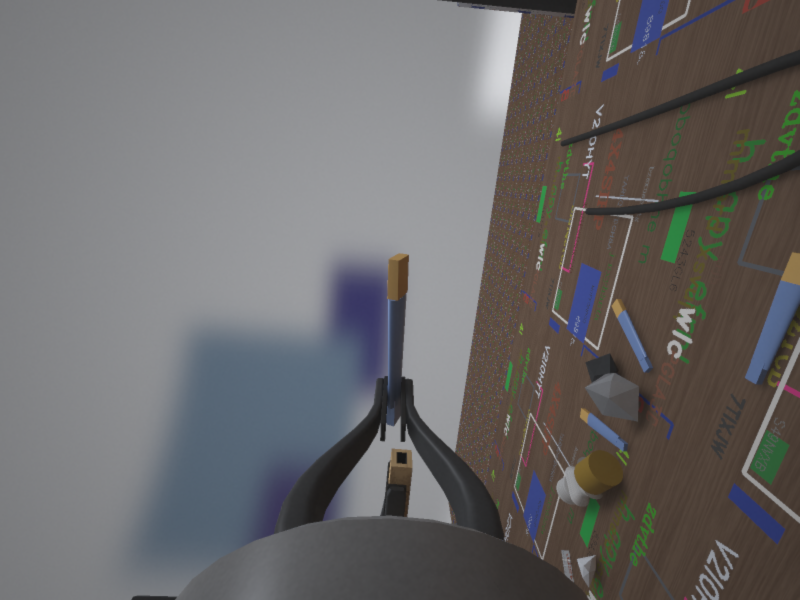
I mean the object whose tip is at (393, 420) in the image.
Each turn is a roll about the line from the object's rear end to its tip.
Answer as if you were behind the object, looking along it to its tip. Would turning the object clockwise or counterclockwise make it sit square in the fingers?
Counterclockwise
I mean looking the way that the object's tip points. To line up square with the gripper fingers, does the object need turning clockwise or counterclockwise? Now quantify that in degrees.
Counterclockwise, 22°
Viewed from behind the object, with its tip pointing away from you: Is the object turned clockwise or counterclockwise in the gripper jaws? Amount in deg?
Clockwise, 22°
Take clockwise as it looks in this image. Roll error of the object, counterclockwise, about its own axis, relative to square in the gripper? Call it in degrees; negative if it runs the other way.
-22
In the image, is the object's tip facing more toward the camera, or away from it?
Away
